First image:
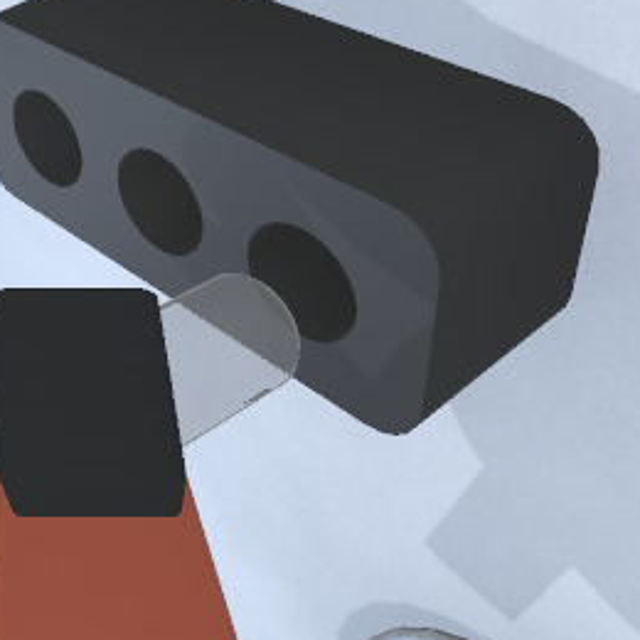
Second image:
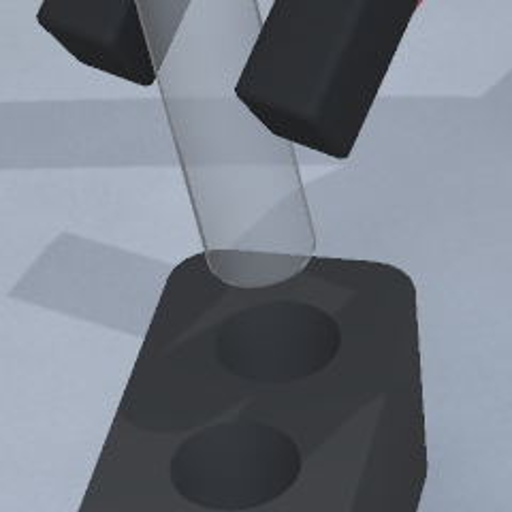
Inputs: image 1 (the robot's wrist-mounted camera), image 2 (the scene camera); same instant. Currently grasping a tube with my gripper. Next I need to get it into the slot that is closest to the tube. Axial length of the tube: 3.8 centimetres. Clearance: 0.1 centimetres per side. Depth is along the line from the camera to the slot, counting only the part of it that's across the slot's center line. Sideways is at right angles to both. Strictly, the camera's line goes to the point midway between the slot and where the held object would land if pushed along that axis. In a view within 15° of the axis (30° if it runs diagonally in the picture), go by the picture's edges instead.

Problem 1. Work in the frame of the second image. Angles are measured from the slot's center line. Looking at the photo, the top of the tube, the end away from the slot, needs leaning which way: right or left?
right

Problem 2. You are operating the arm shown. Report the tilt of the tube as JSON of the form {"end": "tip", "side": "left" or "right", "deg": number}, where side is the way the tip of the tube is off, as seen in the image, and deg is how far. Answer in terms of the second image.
{"end": "tip", "side": "right", "deg": 7}

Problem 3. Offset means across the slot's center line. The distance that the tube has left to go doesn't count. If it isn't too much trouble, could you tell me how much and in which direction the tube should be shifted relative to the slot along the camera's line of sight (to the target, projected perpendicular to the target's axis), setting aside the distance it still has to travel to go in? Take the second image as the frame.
2.5 mm toward the camera

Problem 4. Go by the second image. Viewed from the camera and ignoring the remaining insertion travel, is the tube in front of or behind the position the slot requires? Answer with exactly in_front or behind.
behind

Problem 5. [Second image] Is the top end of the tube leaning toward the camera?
No
